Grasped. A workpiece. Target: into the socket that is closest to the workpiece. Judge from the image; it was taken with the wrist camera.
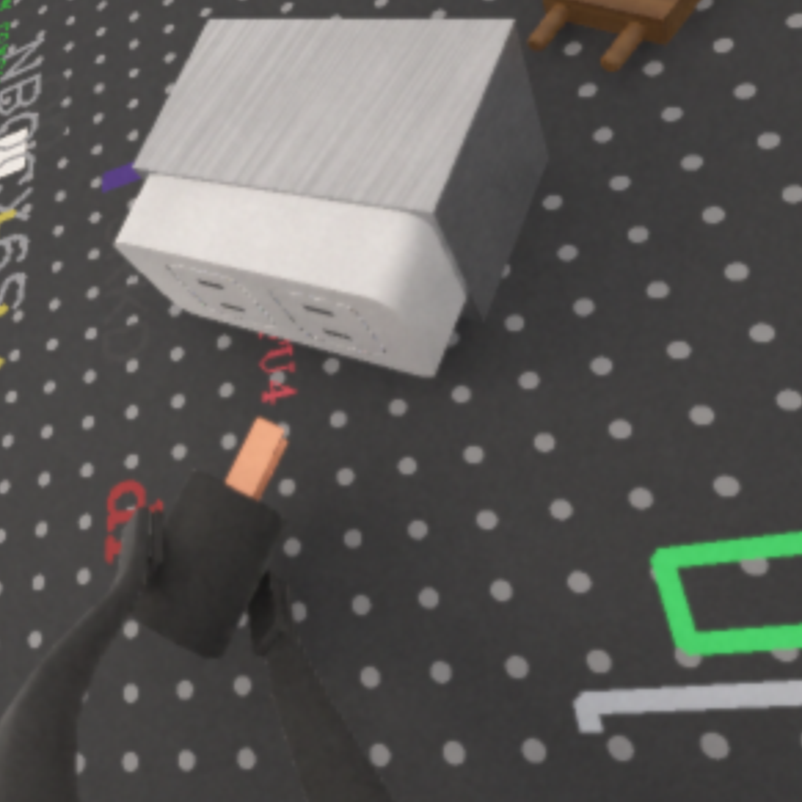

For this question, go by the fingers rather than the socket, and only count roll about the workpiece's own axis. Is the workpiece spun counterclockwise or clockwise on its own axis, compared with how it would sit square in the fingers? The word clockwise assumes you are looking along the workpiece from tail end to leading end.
Counterclockwise
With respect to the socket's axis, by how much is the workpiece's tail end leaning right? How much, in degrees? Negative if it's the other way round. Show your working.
Leading end at [273, 429]
30 mm back along its center line: [211, 553]
If it were straight, that would be at [217, 556]
The difference has a component of 6.6 px left
At about 4.77 px/mm, that's 6.6 / 4.77 = 1.4 mm
Its tail end leans asin(1.4 / 30) = 3° that way, so its leading end points right
Answer: -3
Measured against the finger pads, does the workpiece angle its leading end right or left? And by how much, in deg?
0°
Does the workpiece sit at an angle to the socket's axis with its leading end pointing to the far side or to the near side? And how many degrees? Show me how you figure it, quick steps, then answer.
If it were straight, the workpiece would be seen about 81° from end-on
It's seen about 82° from end-on
Its tail end leans 82 - 81 = 1° to the far side, so its leading end points to the near side
Answer: 1° to the near side
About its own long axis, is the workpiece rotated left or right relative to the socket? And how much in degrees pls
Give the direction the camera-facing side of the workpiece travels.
21° right
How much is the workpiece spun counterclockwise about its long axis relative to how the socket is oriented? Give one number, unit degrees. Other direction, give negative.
-21
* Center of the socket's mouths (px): [328, 323]
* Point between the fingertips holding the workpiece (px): [206, 554]
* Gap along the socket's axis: 27.2 mm
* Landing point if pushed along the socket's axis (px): [321, 321]
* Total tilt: 3°
